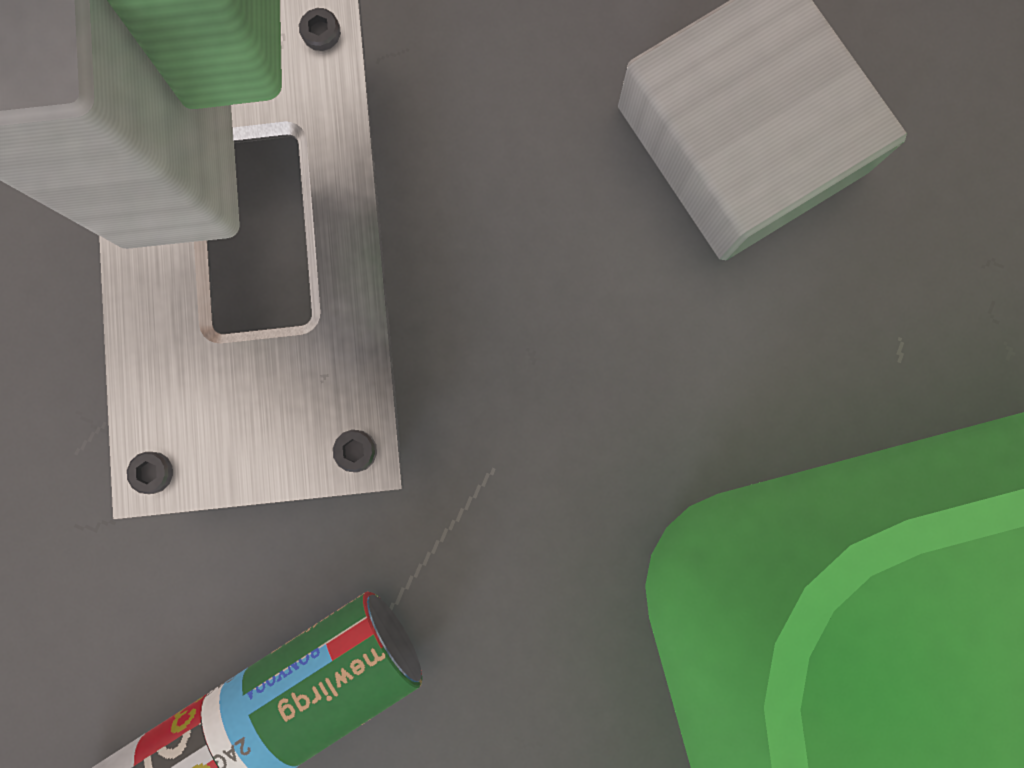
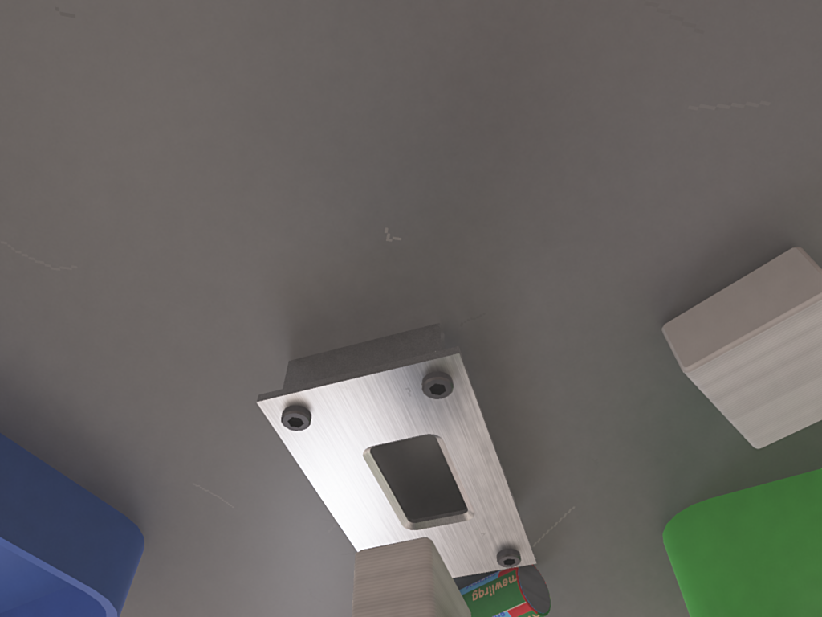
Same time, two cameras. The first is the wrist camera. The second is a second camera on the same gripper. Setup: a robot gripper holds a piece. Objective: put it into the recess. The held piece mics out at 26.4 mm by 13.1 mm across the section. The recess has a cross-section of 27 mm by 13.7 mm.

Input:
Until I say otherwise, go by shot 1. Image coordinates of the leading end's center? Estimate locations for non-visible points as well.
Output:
[173, 124]
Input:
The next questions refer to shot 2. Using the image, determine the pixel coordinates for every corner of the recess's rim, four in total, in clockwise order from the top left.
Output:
[367, 451], [434, 437], [470, 516], [409, 527]
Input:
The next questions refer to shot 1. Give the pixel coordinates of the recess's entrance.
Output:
[253, 230]
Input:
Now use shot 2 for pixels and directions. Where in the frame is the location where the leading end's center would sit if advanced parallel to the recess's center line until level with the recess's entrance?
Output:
[414, 472]
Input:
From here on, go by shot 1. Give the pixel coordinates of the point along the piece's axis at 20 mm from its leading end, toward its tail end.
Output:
[63, 15]
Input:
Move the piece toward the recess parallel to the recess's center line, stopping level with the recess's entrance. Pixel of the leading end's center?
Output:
[250, 199]
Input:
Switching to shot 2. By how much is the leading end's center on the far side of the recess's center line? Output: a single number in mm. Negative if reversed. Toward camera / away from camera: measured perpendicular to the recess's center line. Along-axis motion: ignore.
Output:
-4.2
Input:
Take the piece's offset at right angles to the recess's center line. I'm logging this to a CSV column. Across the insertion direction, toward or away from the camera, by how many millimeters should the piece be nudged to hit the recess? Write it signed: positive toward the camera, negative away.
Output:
-4.2
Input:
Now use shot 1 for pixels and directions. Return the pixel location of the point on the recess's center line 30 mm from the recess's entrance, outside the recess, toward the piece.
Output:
[143, 136]
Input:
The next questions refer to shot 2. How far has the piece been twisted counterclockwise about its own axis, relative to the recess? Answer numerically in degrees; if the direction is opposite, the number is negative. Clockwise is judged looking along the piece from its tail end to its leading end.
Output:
0
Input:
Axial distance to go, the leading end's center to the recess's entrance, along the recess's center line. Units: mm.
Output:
23.0 mm
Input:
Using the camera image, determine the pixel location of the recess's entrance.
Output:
[421, 485]
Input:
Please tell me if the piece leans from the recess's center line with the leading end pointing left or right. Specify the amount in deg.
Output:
left, 1°
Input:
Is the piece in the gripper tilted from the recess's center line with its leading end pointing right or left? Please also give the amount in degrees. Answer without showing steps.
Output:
left, 1°
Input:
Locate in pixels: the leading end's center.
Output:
[416, 582]
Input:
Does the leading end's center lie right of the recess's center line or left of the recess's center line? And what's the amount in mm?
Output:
left, 1.3 mm
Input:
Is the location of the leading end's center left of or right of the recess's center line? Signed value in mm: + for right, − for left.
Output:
-1.3
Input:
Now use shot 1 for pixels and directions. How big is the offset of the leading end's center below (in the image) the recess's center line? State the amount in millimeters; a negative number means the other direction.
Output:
-4.4
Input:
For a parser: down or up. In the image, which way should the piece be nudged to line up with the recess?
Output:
down
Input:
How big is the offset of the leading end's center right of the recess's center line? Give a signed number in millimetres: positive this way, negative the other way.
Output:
-0.5
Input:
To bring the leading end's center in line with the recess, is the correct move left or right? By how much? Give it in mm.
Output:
right, 0.5 mm
